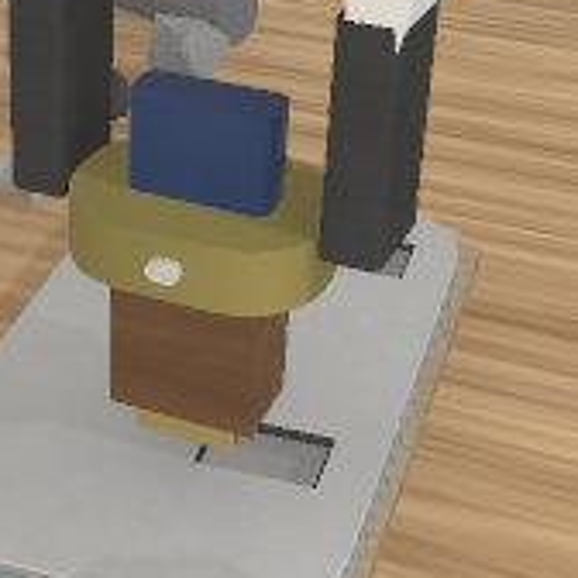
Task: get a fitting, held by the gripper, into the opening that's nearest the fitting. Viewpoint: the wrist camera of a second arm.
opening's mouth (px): (265, 450)
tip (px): (196, 423)
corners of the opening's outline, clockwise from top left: (220, 416), (331, 440), (312, 485), (198, 459)
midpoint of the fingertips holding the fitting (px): (208, 205)
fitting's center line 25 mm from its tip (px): (201, 299)
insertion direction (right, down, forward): [0.02, 0.86, 0.51]
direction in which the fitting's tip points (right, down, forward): [0.01, 0.86, 0.52]
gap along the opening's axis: 2.6 mm
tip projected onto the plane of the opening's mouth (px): (195, 435)

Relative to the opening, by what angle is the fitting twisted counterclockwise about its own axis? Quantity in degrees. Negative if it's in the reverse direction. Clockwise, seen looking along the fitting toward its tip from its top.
-4

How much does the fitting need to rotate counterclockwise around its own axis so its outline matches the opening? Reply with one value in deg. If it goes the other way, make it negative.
4

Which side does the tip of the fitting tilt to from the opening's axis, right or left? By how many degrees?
1° left

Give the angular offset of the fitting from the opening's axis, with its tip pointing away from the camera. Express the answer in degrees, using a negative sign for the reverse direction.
0

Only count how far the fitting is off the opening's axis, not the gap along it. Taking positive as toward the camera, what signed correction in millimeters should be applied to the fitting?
+3.1 mm

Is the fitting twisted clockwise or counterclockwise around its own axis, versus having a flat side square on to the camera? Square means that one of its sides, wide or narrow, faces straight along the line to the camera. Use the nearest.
clockwise
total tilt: 1°
